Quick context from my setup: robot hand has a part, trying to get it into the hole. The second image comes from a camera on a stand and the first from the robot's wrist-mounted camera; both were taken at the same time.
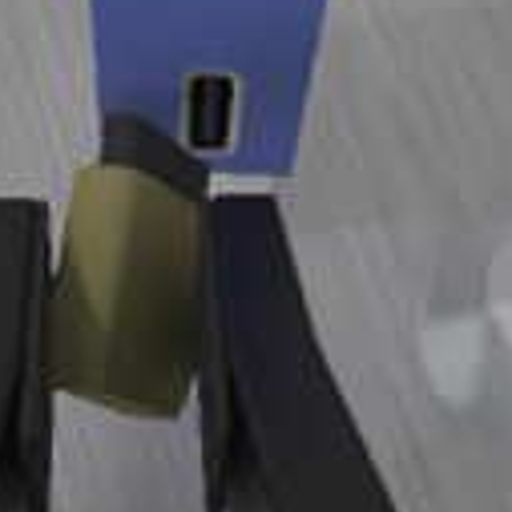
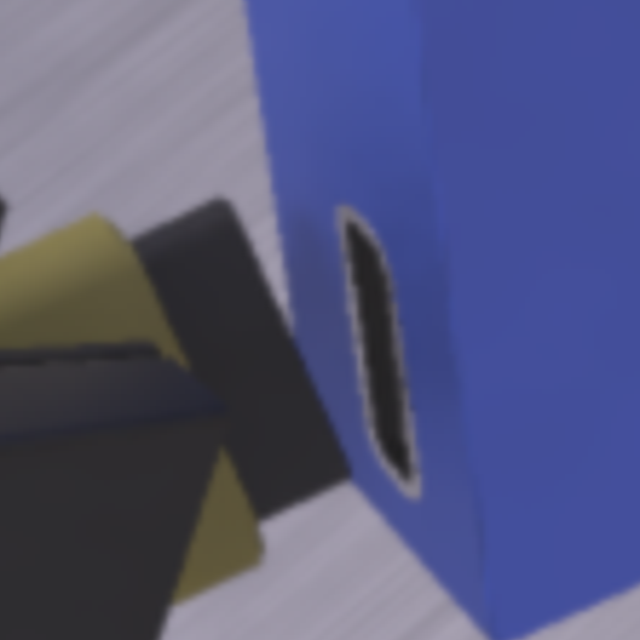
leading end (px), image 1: (161, 142)
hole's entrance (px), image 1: (209, 115)
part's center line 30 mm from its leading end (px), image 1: (115, 403)
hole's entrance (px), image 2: (380, 353)
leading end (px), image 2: (288, 337)
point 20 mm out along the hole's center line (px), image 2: (71, 485)
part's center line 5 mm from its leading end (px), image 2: (211, 373)
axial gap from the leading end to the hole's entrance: 3.3 mm
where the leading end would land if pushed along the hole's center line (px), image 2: (338, 316)
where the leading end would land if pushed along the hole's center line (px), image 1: (163, 116)

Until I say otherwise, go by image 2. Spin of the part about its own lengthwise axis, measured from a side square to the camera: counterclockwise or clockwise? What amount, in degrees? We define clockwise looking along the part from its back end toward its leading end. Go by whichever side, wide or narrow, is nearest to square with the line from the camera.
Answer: clockwise, 14°

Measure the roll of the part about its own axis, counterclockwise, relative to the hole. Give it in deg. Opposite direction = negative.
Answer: 30

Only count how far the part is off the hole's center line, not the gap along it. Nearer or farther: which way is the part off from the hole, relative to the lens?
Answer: Farther

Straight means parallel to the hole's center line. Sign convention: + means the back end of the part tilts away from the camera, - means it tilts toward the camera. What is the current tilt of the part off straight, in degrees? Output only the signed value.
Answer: +10

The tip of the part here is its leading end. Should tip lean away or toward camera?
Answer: away

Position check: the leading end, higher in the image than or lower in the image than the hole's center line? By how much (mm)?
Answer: higher, 3.0 mm

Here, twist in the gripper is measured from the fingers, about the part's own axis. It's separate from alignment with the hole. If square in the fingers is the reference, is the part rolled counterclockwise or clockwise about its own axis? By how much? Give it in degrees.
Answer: counterclockwise, 31°
